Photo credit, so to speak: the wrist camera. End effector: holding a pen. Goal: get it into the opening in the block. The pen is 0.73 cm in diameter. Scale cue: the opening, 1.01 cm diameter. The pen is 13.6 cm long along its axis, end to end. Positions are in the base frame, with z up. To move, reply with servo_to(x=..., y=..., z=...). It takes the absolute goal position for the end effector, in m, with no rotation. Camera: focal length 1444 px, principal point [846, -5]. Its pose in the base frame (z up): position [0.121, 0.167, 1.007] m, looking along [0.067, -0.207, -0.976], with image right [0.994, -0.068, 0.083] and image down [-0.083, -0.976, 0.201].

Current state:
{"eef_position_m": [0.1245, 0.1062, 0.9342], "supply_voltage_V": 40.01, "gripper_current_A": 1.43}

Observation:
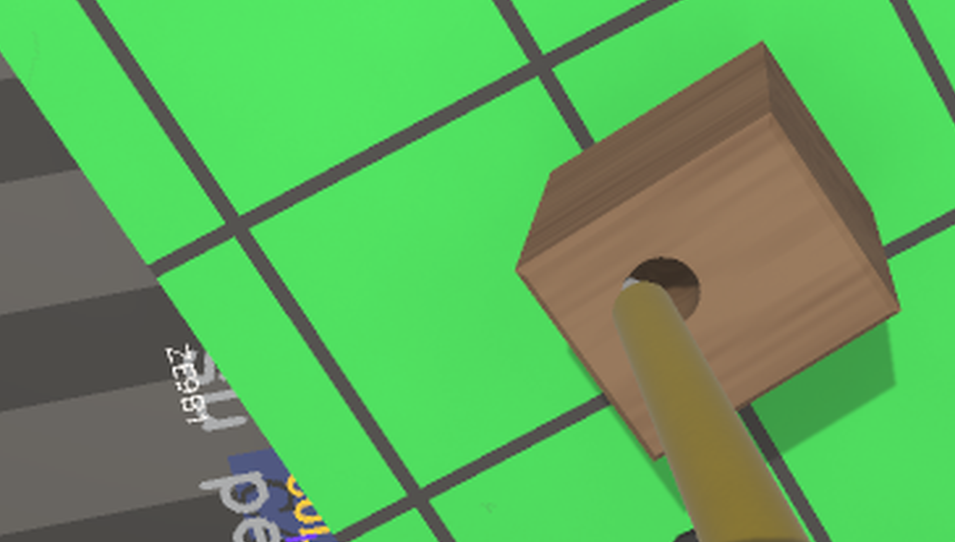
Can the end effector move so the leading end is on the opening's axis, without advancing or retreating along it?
servo_to(x=0.1288, y=0.1036, z=0.9342)
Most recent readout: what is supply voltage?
40.01 V
